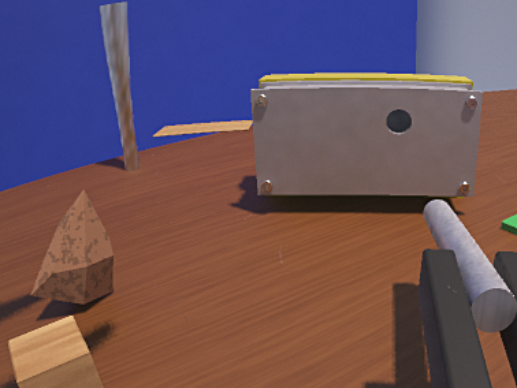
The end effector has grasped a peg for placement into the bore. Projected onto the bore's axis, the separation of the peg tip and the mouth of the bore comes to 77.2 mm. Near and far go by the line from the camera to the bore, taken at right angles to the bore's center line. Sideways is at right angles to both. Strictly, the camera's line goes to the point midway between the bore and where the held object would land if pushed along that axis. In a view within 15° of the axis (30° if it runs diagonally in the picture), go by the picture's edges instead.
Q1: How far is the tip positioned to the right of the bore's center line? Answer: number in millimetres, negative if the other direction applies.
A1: 2.2
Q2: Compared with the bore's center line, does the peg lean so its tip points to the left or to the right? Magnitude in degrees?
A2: left, 3°
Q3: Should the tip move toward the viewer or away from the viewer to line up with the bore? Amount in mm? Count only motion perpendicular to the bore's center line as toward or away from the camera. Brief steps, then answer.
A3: Tip at [437, 213], bore at [399, 121]
Gap along the axis ≈ 77.2 mm
Pushed straight in, it lands at [415, 154]
Its miss has a component of 36.1 px away from the viewer
Scale that way ≈ 1.89 px/mm
Offset = 36.1 / 1.89 = 19.1 mm
Answer: toward, 19.1 mm
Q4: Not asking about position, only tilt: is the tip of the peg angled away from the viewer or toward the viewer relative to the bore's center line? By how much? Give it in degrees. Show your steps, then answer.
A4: If it were straight, the peg would be seen about 25° from end-on
It's seen about 17° from end-on
Its rear end leans 25 - 17 = 8° toward the viewer, so its tip points away from the viewer
Answer: away, 8°
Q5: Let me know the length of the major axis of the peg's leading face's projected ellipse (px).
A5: 28 px
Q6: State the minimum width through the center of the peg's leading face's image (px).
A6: 27 px
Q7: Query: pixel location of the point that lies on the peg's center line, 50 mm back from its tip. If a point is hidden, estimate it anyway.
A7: [464, 259]
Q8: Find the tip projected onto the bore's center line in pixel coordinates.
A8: [415, 168]
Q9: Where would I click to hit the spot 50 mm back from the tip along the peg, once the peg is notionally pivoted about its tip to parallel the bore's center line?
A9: [461, 284]
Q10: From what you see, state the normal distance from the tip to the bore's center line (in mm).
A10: 19.2 mm
